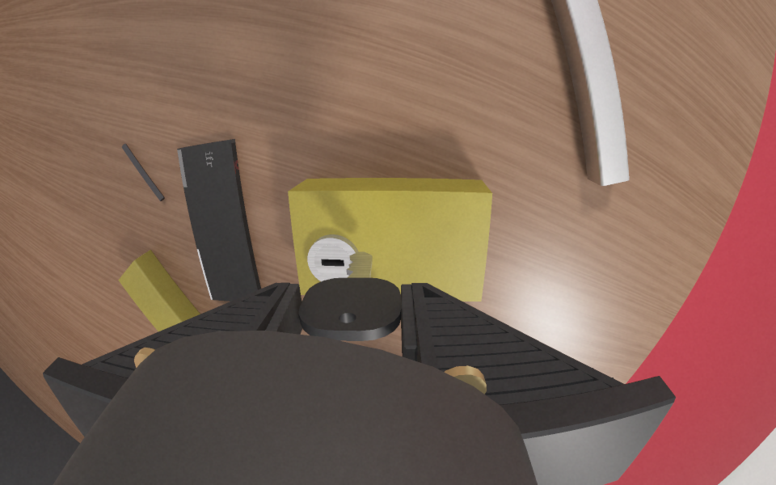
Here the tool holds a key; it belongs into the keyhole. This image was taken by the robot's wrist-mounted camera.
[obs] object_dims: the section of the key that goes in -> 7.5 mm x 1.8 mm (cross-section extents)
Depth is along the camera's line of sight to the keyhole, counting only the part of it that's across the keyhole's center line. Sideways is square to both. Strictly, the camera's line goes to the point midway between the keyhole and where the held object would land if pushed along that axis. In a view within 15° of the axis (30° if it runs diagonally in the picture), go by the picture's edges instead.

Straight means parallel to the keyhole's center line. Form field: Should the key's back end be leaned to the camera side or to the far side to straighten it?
The back end should be leaned 2° to the far side.
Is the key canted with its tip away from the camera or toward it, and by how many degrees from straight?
Tip away from the camera, 2°
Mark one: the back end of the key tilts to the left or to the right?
right
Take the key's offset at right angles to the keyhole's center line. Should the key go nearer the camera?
No
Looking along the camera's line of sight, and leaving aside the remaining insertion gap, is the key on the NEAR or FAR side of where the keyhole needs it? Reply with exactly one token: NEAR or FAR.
NEAR
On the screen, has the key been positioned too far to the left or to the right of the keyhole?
It has been positioned too far to the right.
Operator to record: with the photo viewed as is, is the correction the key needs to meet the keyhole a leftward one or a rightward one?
Leftward
